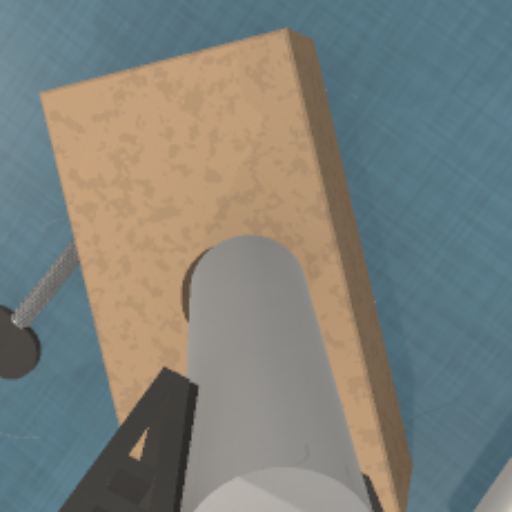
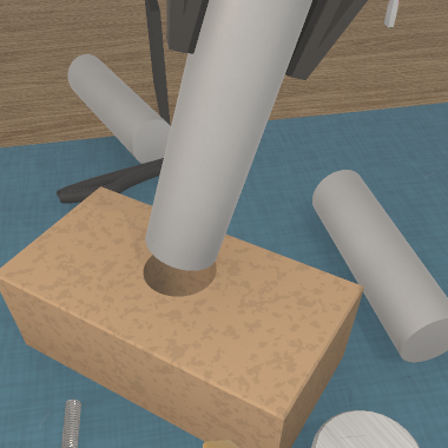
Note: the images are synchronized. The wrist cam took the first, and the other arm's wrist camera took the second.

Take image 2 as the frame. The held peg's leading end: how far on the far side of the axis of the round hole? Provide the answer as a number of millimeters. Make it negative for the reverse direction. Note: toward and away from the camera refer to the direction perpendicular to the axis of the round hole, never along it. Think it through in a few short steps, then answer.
Image 2: leading end at (181, 245), round hole at (179, 269)
Image 1: leading end at (248, 290), round hole at (235, 298)
Let g be the gap along the axis, d the offset away from image 2's camera, and s the offset to the right in image 2
s ≈ 1.5 mm
In image 2 it looks 8.5 mm out along the axis: 0.73 g + 0.68 d = 8.5
In image 1 it looks -3.4 mm out along the axis: 0.3 g - 0.94 d - 0.16 s = -3.4
Solving: g = 6.6 mm, d = 5.5 mm
Answer: 5.5

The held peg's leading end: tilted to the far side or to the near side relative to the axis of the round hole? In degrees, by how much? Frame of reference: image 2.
2 deg to the near side

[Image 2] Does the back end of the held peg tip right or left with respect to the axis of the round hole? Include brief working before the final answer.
Leading end at (181, 245)
50 mm back along its center line: (223, 108)
If it were straight, that would be at (170, 106)
The difference has a component of 53.4 px right
At about 3.54 px/mm, that's 53.4 / 3.54 = 15.1 mm
Its back end leans asin(15.1 / 50) = 18° that way, so its leading end points left
Answer: right

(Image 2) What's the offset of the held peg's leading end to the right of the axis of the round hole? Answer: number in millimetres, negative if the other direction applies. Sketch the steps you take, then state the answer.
Leading end at (181, 245), round hole at (179, 269)
Gap along the axis ≈ 6.6 mm
Pushed straight in, it lands at (183, 259)
Its miss has a component of 4.1 px right
Scale that way ≈ 2.76 px/mm
Offset = 4.1 / 2.76 = 1.5 mm
Answer: 1.5
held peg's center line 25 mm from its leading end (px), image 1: (253, 334)
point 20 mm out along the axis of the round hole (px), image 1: (214, 316)
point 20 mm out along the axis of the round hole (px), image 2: (175, 225)
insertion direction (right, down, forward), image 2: [0.02, 0.61, 0.79]
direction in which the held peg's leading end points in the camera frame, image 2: [-0.28, 0.63, 0.72]
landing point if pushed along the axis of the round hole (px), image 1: (254, 285)

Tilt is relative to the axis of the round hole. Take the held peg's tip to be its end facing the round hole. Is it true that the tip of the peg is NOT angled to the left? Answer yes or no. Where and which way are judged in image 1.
no

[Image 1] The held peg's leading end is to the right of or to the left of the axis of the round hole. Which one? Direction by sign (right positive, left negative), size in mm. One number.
4.6
